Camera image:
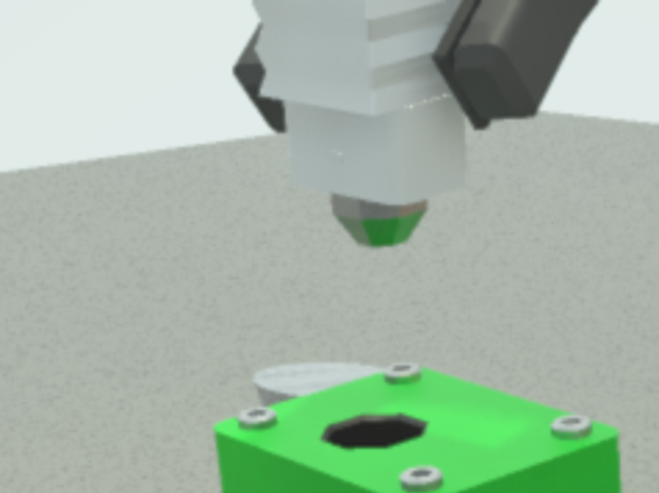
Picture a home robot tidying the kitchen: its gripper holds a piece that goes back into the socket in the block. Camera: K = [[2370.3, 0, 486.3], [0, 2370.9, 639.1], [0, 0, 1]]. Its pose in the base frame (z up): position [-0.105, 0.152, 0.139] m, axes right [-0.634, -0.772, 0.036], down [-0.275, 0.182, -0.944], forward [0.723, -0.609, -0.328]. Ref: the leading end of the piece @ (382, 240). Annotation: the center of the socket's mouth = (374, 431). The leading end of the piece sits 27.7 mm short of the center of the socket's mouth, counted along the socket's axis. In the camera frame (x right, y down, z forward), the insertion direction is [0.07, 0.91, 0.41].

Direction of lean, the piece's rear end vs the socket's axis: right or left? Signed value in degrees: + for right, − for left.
1
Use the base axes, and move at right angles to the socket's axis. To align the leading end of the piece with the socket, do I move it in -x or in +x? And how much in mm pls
4.0 mm +x
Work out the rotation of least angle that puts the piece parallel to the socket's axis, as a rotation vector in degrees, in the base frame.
[0, 2, 0]
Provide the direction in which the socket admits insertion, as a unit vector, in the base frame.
[0.00, -0.14, -0.99]
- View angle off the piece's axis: 74 degrees
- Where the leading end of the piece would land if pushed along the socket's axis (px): (399, 434)
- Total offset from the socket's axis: 4.3 mm
